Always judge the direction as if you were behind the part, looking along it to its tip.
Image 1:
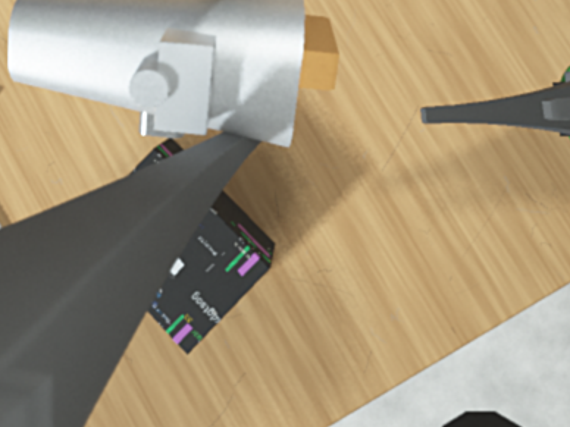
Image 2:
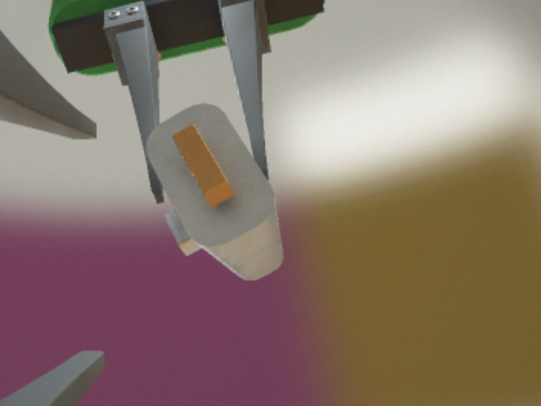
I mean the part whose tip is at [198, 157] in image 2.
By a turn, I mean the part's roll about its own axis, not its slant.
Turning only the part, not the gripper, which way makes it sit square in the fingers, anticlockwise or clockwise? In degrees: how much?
17° anticlockwise
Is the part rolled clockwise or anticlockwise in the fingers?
clockwise
